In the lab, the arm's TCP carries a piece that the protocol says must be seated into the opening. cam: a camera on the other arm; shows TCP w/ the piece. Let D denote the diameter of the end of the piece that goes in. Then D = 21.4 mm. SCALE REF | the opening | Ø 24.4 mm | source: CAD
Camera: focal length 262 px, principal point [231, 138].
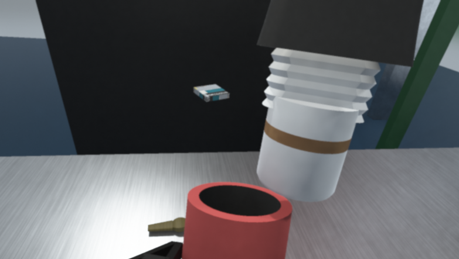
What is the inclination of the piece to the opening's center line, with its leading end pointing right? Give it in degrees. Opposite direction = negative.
-4
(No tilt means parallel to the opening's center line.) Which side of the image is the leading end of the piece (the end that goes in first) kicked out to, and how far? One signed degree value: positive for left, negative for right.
4°
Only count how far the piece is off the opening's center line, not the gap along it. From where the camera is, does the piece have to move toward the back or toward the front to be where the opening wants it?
back
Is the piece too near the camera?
Yes
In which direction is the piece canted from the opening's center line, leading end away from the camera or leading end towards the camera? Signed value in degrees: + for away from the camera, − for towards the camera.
12
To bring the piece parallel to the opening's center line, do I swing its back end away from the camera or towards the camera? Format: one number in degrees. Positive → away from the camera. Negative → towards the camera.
12
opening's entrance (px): [239, 198]
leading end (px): [294, 180]
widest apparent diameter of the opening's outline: 83 px
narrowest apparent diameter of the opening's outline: 29 px
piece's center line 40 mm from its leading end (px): [332, 26]
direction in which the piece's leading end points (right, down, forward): [-0.13, 0.93, 0.34]
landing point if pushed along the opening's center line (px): [289, 209]
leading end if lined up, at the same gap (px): [243, 171]
